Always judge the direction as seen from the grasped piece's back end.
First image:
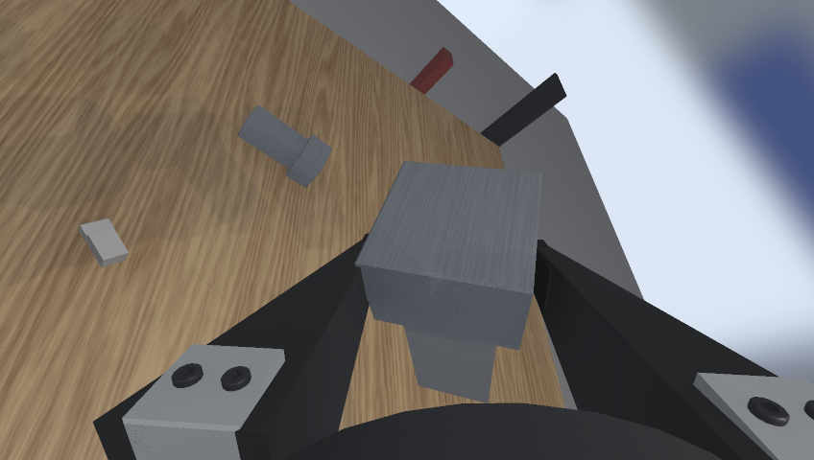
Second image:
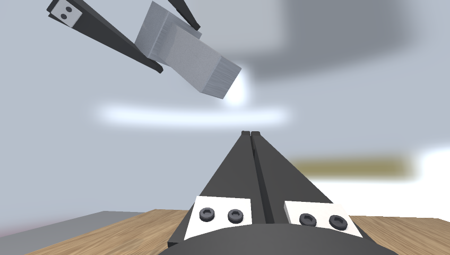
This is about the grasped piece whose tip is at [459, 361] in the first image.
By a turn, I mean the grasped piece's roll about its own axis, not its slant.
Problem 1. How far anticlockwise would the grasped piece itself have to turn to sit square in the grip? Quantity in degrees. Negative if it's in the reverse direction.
13
